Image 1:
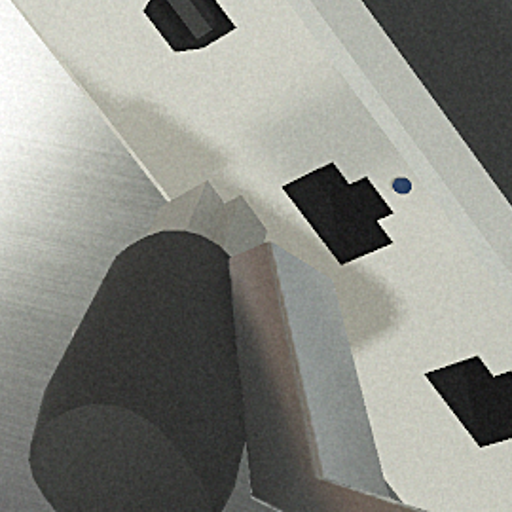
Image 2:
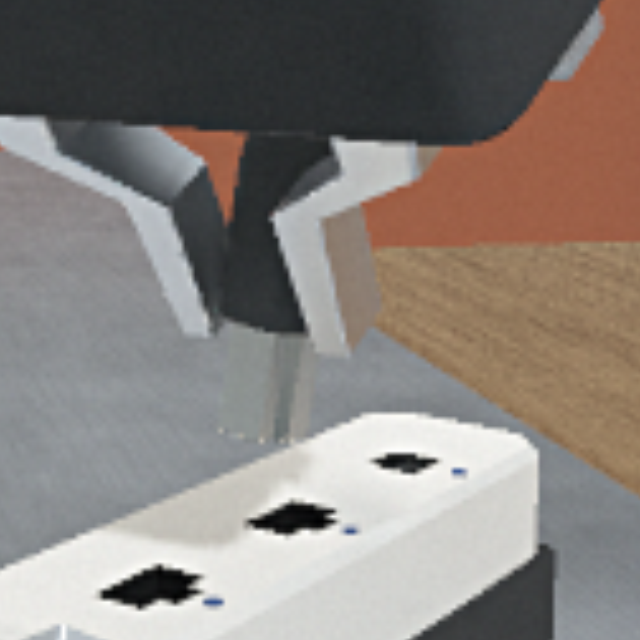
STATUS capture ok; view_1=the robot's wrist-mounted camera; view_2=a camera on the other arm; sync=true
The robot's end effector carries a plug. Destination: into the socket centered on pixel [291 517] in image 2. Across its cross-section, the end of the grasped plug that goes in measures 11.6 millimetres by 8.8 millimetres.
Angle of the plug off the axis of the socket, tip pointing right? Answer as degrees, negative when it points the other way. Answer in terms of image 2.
-6.8
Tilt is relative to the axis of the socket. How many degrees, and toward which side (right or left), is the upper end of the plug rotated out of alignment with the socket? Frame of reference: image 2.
6.8° to the right
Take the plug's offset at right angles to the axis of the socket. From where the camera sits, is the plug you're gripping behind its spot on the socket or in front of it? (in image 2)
Behind
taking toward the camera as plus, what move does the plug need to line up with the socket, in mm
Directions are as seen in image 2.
+12 mm
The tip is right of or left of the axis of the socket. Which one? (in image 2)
left
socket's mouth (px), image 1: (336, 214)
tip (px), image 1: (214, 233)
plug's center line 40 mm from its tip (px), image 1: (124, 473)
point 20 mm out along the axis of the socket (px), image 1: (310, 324)
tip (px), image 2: (261, 429)
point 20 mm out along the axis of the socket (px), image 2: (296, 361)
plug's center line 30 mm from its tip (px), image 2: (295, 207)
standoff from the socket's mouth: 8 mm
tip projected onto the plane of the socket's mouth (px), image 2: (260, 487)
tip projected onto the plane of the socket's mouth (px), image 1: (229, 196)
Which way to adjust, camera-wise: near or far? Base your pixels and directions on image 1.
Near.
